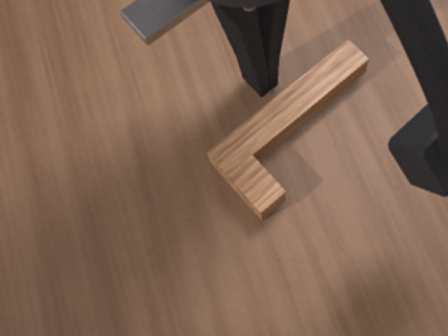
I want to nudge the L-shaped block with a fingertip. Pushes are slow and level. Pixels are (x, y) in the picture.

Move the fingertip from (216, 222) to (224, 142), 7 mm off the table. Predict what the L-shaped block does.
It slides, and turns clockwise by about 15° (seen from above).
